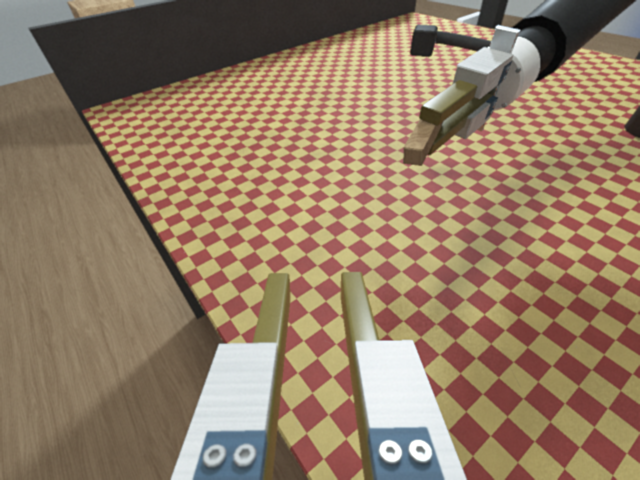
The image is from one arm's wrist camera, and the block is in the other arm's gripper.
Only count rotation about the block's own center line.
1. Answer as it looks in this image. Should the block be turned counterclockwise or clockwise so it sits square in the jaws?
clockwise

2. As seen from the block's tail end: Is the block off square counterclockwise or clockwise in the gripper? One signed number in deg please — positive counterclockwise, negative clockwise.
-8

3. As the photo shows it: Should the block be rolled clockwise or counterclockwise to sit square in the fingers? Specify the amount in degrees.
clockwise, 8°
